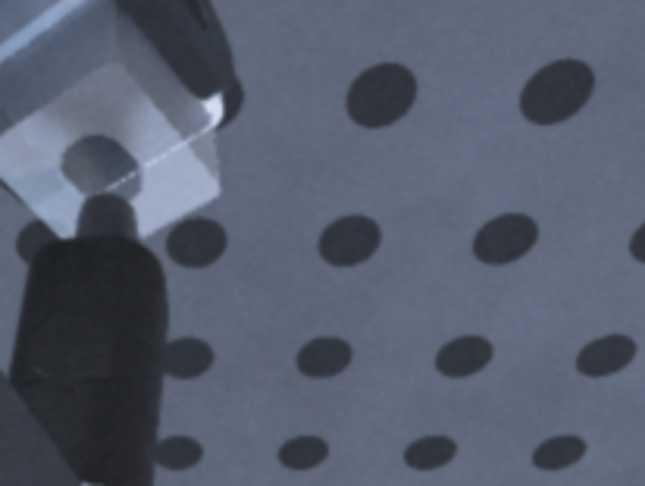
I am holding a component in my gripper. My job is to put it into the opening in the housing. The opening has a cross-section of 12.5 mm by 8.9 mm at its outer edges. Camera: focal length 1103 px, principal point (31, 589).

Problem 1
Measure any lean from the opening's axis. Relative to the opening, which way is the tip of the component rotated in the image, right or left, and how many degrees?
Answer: Right, 7.5 degrees
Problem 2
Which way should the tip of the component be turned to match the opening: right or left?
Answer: Left
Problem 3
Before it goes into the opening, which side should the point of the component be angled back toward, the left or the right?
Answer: It should be angled back toward the left.
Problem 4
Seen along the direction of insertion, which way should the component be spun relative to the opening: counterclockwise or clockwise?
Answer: It should be spun counterclockwise.
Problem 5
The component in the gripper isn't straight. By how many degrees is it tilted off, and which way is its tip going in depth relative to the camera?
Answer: 3.1°, tip away from the camera
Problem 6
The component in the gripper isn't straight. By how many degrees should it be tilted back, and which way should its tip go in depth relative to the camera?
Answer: 3.1°, tip toward the camera
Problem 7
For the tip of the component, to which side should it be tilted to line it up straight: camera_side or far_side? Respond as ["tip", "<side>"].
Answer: ["tip", "camera_side"]
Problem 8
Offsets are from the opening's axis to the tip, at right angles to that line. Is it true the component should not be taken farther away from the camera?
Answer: Yes
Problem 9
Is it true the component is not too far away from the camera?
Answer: No
